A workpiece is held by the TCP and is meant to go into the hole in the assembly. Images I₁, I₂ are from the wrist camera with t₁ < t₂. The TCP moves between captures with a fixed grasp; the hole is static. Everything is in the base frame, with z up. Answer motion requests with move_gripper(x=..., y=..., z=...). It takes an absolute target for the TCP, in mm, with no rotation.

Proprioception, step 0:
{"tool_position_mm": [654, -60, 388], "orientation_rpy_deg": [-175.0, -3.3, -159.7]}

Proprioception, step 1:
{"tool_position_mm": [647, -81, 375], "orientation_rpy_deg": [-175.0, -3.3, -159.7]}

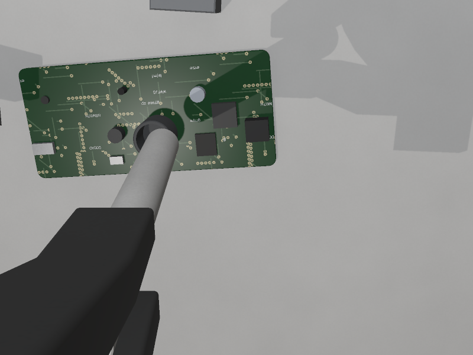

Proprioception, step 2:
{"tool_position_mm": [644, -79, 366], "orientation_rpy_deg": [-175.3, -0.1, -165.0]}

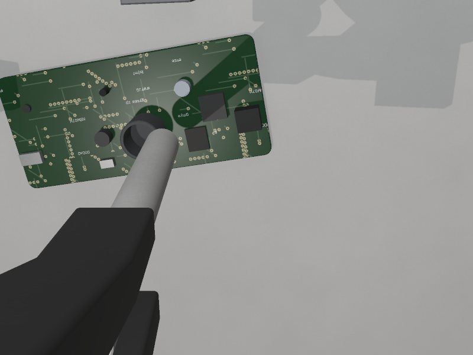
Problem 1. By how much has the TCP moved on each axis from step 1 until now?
[-3, 2, -9]
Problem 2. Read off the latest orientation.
[-175.3, -0.1, -165.0]
